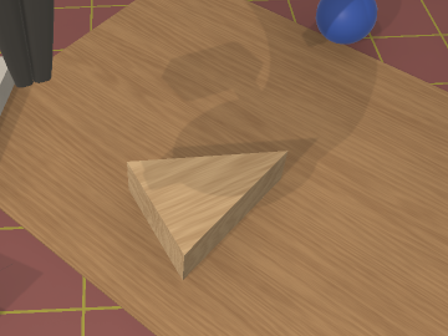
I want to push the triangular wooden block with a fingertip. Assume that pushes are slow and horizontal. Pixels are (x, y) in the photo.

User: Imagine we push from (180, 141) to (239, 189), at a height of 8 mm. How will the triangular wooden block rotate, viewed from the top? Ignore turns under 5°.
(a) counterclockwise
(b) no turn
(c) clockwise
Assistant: c
